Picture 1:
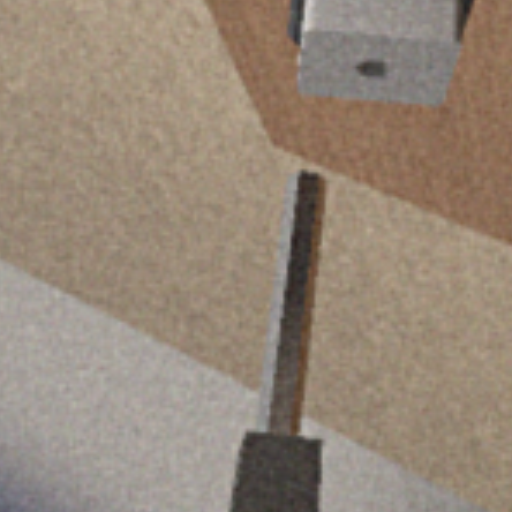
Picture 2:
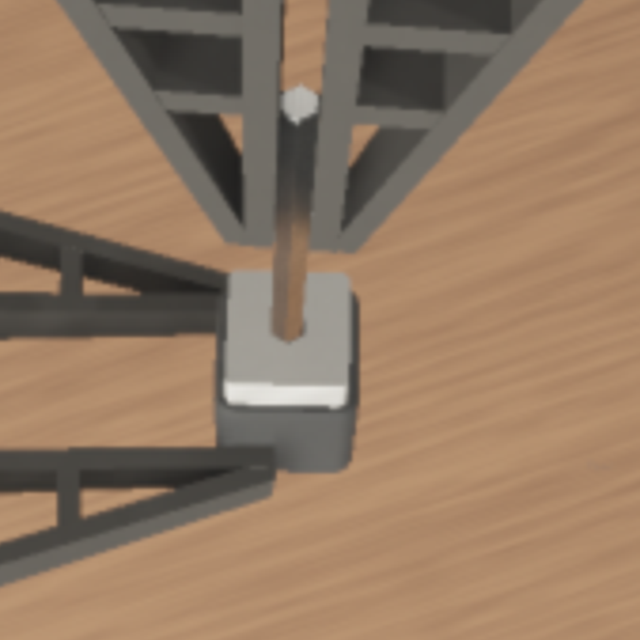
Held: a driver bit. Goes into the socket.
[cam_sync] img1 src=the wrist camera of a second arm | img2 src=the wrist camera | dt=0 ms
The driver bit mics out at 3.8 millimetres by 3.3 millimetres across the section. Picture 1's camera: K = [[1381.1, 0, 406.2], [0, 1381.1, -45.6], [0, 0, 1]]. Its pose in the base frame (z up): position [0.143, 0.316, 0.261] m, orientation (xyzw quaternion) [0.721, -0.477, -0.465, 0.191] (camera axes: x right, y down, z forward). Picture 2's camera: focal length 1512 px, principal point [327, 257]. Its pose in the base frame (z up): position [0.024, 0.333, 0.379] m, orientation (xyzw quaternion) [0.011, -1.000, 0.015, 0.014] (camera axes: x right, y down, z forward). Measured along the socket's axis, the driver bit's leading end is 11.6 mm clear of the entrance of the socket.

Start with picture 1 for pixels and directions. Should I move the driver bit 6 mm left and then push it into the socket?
Not yet. That move goes the wrong way. Swing the driver bit's back end 2° right, pivoting on its leading end. Twist it 3° counterclockwise, as seen from its back end. Move the driver bit 6 mm right. Then guide it straight in.
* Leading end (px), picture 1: [307, 176]
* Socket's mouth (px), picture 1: [376, 69]
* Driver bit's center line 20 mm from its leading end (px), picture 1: [281, 399]
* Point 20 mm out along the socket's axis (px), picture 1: [365, 271]
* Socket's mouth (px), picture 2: [288, 327]
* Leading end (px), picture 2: [286, 327]
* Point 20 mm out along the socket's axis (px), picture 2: [290, 241]
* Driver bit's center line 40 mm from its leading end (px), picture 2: [298, 131]
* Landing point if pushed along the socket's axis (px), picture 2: [285, 372]
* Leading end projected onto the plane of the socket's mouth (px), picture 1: [316, 63]

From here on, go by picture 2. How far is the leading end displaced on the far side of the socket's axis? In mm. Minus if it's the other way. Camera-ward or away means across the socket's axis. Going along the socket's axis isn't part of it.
-6

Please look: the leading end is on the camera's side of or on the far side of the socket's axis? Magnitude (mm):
Camera's side, 6 mm
